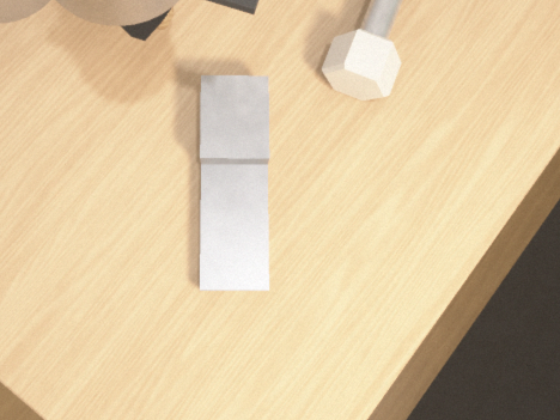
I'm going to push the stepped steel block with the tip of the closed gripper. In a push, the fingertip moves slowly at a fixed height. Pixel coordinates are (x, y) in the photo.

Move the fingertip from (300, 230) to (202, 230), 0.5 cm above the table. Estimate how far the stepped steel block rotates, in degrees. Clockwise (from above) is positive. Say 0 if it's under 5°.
37
